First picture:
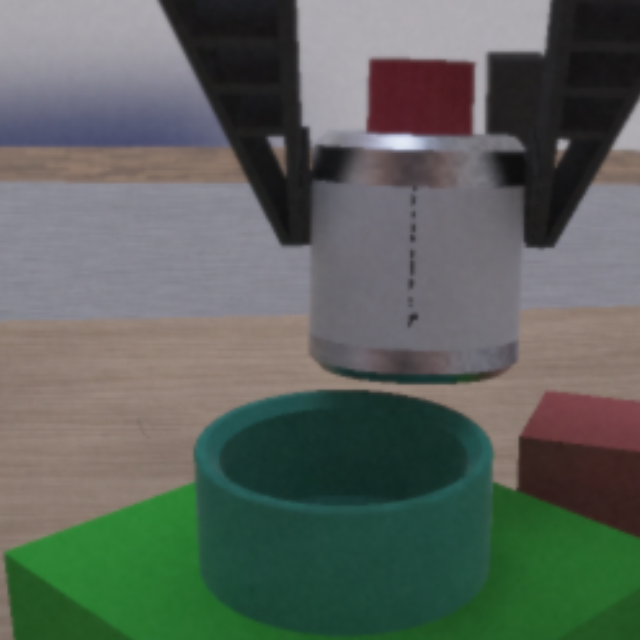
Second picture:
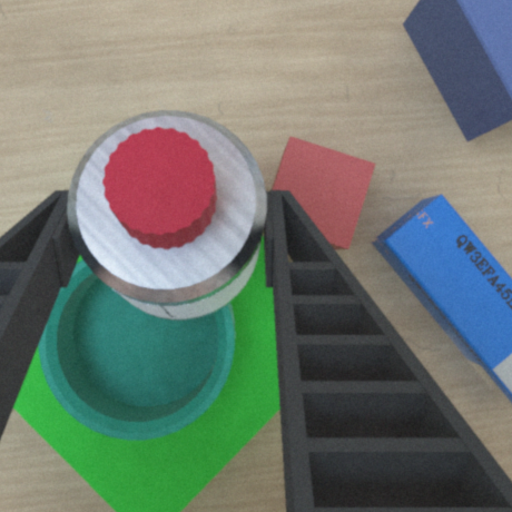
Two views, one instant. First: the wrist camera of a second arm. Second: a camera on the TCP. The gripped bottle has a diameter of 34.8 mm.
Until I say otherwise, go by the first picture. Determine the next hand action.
Tilt the gripped bottle's tail end 11° closer to the camera, pivoting on its leading end. Move the gripped bottle 10.9 mm left and 22.5 mm closer to the camera. Then guide it straight in.
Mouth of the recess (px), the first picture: (343, 444)
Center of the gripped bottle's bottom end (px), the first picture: (412, 366)
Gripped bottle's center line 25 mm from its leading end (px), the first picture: (417, 216)
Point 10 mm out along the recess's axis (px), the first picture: (343, 383)
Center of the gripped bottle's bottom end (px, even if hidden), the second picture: (182, 244)
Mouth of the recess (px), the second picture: (136, 341)
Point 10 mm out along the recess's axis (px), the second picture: (129, 347)
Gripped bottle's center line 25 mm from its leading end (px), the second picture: (172, 218)
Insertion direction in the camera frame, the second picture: [0.00, 0.05, 1.00]
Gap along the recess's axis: 4.2 mm
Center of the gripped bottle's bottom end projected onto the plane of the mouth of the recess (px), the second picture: (183, 244)
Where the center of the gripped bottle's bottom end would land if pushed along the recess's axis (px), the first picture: (412, 389)
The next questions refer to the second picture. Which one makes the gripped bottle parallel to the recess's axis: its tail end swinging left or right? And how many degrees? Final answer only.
1° left
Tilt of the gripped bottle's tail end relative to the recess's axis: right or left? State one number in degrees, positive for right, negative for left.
1
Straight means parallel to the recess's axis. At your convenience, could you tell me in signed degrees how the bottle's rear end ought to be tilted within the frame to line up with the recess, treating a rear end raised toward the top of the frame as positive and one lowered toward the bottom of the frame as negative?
-11°
